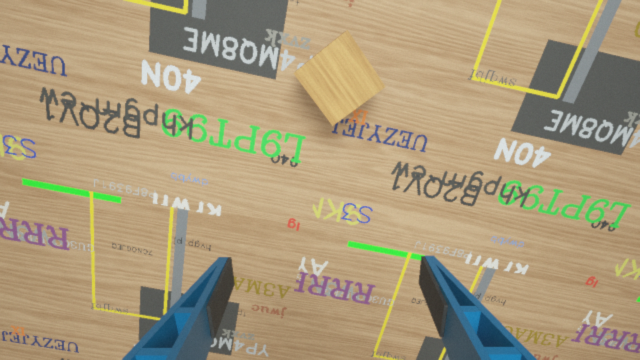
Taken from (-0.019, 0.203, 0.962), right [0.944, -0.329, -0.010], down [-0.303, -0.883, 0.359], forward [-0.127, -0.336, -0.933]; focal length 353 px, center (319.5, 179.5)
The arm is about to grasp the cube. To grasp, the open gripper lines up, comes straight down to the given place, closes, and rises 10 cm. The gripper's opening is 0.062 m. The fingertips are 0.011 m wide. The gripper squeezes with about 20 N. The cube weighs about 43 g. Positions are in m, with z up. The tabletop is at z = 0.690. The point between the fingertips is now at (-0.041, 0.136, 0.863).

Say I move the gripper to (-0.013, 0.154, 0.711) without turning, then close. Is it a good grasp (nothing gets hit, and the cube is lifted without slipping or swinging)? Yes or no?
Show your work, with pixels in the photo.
Open fingertips: (310, 110) and (398, 109)
Their height above the table: 0.021 m
Way in: clear.
The fingers overlap it by 0.021 m from their tips.
They meet a corner or a slope.
That's too steep for friction to hold.
Answer: No
